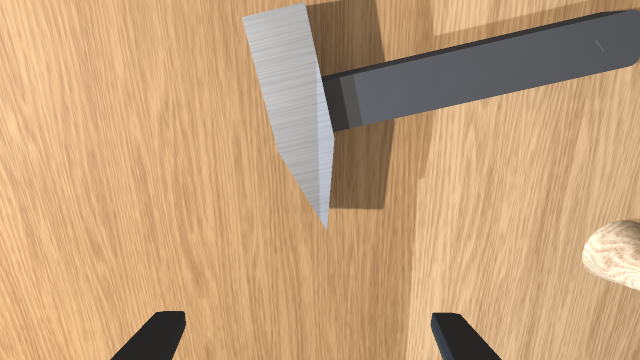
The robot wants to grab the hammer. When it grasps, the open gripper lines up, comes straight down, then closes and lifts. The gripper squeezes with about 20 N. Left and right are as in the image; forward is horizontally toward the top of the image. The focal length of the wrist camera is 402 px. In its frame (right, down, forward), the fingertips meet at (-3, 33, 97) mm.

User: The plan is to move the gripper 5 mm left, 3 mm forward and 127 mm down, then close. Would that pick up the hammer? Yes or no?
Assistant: No
